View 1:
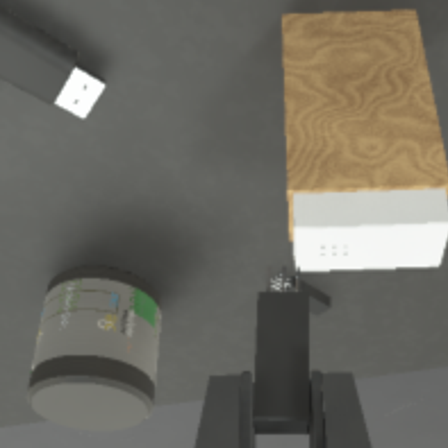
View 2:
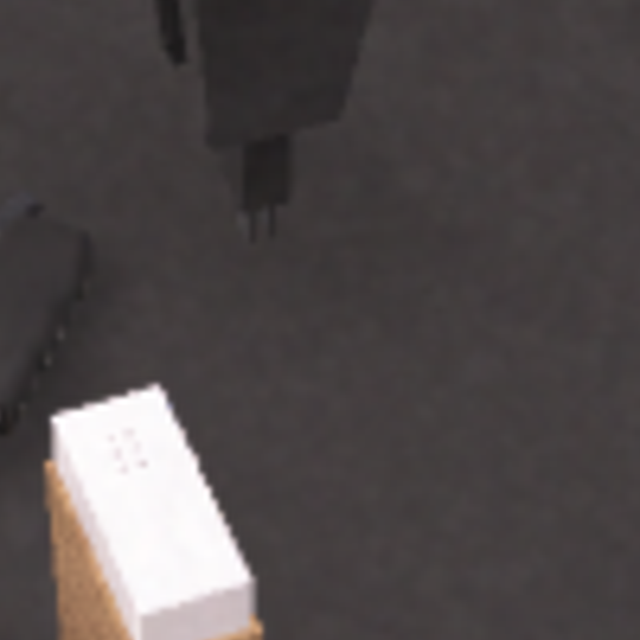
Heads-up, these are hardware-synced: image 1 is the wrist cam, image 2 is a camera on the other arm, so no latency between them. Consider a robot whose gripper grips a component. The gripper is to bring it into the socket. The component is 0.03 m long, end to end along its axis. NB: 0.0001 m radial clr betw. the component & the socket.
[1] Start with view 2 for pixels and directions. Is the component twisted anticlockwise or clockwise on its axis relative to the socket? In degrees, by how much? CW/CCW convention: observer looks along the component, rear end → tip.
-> Unclear from this view: probably between 13.0° clockwise and 16.0° anticlockwise. A closer look or another angle would help.

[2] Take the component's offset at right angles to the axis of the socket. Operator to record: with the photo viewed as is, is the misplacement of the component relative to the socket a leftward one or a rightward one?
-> Rightward

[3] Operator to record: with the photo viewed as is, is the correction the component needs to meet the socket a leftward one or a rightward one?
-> Leftward

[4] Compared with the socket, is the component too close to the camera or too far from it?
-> Too far
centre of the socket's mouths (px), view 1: [334, 251]
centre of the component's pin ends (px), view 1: [284, 271]
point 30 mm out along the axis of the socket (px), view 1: [343, 367]
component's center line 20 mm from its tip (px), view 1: [282, 369]
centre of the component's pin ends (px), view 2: [254, 225]
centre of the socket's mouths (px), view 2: [126, 450]
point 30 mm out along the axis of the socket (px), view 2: [118, 290]
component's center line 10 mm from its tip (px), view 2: [254, 165]
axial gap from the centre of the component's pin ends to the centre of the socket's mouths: 2.21 cm
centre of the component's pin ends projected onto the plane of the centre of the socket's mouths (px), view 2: [252, 343]
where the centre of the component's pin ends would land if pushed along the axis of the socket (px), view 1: [281, 181]

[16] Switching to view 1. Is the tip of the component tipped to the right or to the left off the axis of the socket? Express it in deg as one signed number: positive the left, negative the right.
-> -2.0
